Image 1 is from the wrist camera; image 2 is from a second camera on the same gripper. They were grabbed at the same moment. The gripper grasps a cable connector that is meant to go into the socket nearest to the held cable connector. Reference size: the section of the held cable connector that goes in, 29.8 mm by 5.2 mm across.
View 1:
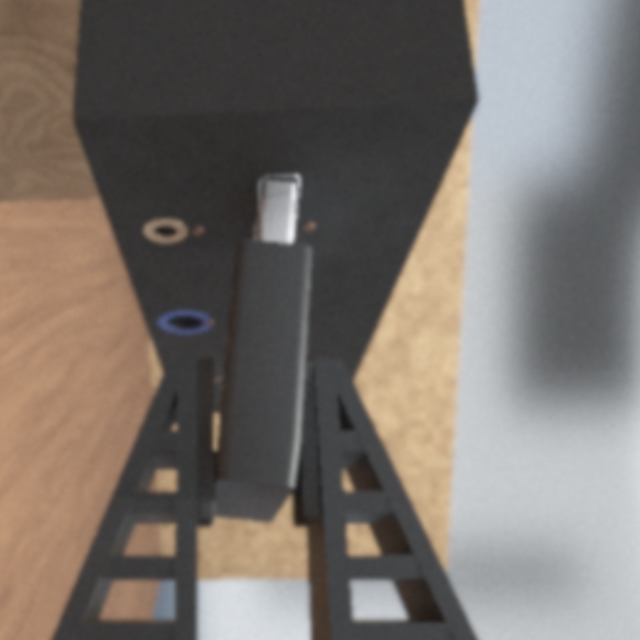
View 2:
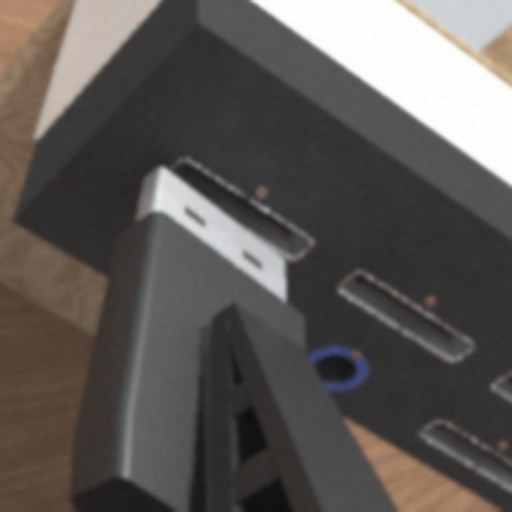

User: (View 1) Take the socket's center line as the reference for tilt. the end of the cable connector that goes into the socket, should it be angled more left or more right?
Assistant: left

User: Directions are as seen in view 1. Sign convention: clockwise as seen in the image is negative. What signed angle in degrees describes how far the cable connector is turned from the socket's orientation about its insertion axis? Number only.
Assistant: -4

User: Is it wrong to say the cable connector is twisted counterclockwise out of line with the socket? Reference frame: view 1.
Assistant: Yes

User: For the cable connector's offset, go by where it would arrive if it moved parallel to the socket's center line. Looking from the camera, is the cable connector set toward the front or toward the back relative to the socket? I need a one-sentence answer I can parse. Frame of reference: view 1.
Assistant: It is set toward the front.

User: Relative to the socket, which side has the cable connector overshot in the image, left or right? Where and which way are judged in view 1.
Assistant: Left

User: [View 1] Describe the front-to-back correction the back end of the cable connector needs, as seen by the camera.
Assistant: Leaning away from the camera

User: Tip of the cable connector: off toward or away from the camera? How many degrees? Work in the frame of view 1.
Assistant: Away, 2°
